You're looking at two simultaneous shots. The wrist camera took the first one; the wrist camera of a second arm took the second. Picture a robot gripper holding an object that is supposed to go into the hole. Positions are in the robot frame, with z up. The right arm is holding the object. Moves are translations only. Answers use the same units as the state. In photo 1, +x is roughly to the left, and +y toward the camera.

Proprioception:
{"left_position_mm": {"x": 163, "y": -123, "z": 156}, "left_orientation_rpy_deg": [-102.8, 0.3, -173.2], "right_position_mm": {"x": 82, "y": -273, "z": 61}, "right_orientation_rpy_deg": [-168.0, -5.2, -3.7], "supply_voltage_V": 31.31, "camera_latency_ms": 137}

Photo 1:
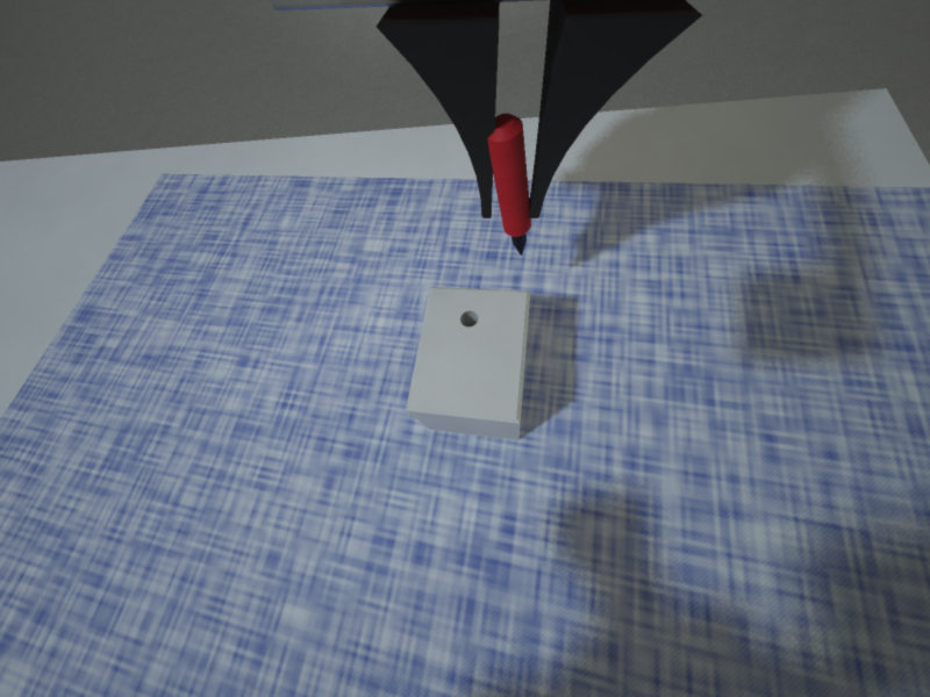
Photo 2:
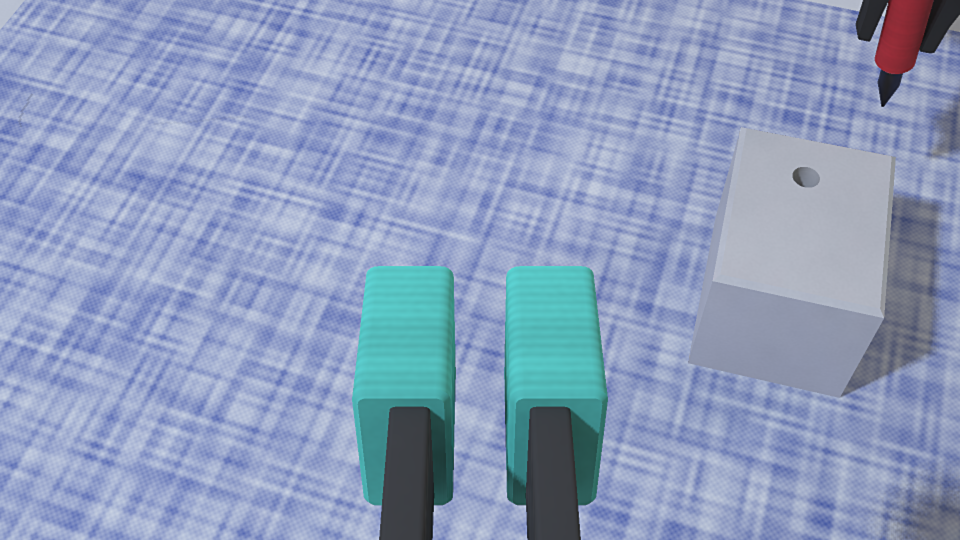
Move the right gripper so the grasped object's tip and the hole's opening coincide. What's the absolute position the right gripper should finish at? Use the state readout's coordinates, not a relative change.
{"x": 103, "y": -247, "z": 61}

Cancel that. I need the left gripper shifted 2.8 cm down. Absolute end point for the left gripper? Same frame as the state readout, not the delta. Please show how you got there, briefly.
Now at {"x": 163, "y": -123, "z": 156}
Move by {"x": 0, "y": 0, "z": -28}
x: 163 + 0 = 163
y: -123 + 0 = -123
z: 156 - 28 = 128
Answer: {"x": 163, "y": -123, "z": 128}
